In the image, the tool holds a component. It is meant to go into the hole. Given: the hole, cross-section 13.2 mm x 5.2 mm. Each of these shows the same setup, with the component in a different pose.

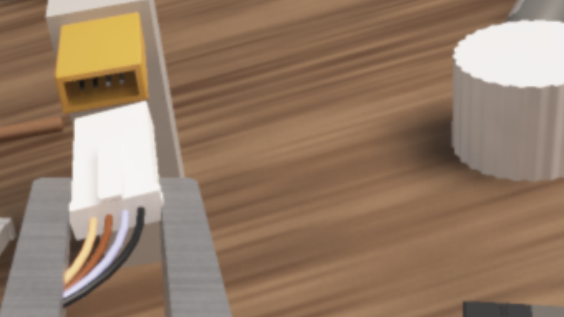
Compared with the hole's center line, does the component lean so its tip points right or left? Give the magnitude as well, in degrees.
1° left

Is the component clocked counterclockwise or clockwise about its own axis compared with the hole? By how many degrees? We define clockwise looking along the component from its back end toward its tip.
5° counterclockwise

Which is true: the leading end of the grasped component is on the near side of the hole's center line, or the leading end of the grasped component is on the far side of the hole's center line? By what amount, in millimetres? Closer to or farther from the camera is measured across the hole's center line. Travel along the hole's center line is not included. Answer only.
3.0 mm to the far side

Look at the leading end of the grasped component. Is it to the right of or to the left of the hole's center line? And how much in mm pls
2.3 mm right

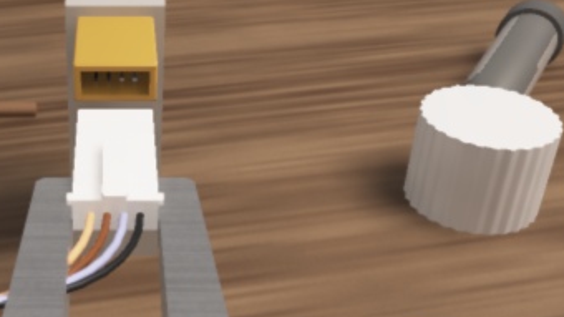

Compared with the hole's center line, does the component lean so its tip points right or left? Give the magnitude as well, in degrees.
0°

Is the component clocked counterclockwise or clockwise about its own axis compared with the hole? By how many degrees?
0°

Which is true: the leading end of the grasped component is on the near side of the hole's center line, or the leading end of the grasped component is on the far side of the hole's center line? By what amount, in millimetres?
0.0 mm

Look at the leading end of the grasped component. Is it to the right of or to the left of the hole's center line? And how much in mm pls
0.0 mm

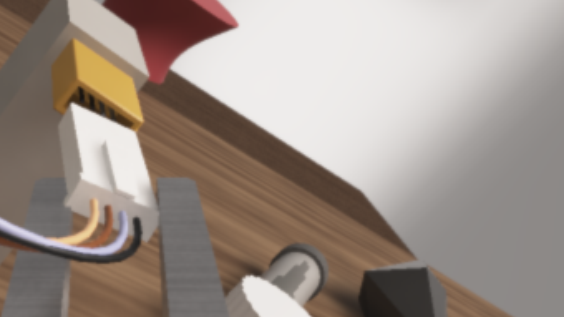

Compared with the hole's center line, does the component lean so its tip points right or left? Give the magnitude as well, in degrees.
2° left

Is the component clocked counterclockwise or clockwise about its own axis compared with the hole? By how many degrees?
8° counterclockwise

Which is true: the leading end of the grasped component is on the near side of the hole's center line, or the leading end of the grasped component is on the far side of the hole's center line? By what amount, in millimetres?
2.1 mm to the near side

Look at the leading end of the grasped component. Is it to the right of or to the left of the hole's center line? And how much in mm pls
0.7 mm left
